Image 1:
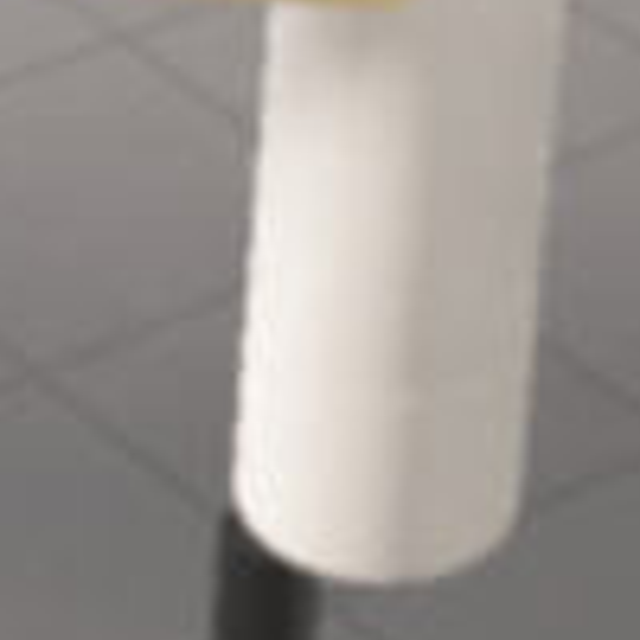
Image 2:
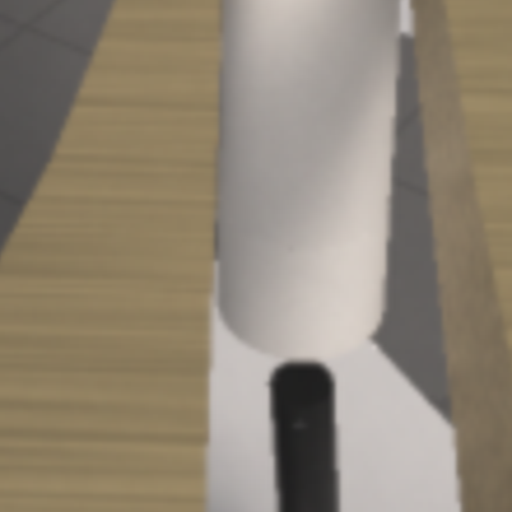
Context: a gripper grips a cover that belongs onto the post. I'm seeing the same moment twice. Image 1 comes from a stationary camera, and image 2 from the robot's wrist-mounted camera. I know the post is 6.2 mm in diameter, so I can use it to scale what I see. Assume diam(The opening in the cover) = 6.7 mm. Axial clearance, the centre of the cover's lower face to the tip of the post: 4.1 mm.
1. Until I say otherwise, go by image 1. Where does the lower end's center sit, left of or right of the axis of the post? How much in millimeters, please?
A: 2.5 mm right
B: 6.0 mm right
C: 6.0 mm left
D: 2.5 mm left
B
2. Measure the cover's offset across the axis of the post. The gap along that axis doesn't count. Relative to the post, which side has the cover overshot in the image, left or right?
Right
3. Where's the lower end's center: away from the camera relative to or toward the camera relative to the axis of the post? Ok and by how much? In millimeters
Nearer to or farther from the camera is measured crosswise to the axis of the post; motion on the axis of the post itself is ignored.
1.6 mm toward
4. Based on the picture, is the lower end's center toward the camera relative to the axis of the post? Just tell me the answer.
Yes
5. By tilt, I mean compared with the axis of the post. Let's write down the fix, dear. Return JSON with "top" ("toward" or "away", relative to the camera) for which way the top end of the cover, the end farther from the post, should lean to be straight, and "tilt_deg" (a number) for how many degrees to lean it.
{"top": "away", "tilt_deg": 5}
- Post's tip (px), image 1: (271, 529)
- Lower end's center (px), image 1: (377, 493)
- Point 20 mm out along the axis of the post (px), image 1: (292, 236)
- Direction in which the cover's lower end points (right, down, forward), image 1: [-0.08, 0.88, 0.47]
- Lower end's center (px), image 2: (299, 302)
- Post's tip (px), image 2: (301, 382)
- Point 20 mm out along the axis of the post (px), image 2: (291, 217)
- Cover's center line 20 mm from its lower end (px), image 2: (306, 133)
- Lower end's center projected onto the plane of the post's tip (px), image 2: (301, 334)
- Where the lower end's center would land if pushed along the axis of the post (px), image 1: (373, 552)
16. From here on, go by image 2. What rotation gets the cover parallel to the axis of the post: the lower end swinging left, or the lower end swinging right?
Right
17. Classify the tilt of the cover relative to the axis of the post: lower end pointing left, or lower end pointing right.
Left
